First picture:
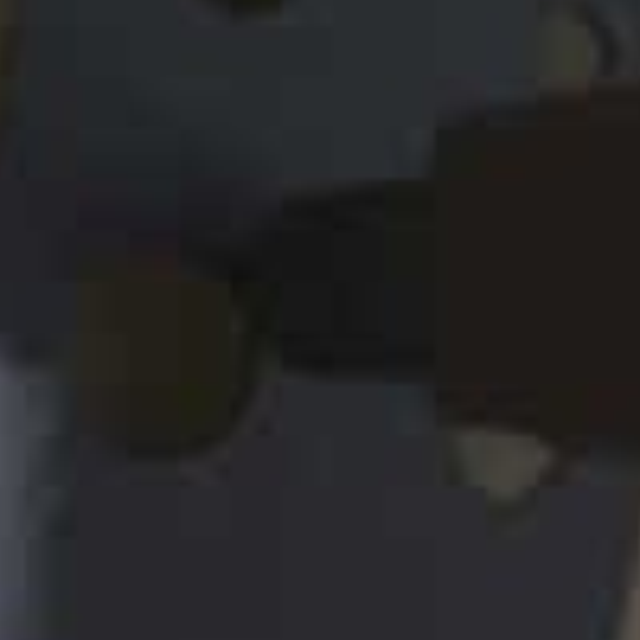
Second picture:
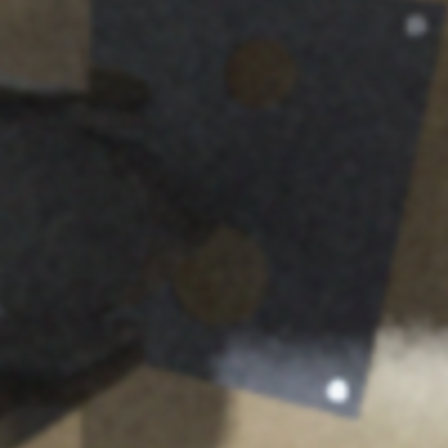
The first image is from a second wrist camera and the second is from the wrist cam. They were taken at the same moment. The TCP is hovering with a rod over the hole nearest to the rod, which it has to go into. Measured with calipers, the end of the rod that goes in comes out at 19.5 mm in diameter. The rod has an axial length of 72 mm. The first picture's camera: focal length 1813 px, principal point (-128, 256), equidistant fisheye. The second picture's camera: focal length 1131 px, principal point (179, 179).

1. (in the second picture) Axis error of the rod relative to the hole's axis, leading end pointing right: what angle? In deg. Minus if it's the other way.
0
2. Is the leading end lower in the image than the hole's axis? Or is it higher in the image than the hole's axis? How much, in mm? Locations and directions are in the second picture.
14 mm higher
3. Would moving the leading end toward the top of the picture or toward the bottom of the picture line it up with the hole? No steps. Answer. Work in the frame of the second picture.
Down
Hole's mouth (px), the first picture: (164, 356)
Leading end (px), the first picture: (326, 283)
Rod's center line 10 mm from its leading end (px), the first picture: (375, 281)
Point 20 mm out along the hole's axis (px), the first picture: (244, 362)
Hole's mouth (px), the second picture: (217, 275)
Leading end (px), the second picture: (172, 215)
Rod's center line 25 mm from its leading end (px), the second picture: (139, 218)
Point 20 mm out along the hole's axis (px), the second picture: (197, 285)
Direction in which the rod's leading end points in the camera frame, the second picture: [0.25, 0.01, 0.97]
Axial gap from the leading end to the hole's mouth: 10 mm
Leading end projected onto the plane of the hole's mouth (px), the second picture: (183, 213)
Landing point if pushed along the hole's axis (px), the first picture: (282, 284)
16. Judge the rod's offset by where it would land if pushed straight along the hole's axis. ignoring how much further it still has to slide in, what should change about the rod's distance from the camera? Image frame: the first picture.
make it closer
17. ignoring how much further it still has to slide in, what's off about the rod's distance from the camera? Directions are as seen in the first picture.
it's too far
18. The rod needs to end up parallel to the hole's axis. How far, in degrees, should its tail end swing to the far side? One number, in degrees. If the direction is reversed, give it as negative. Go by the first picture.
-1
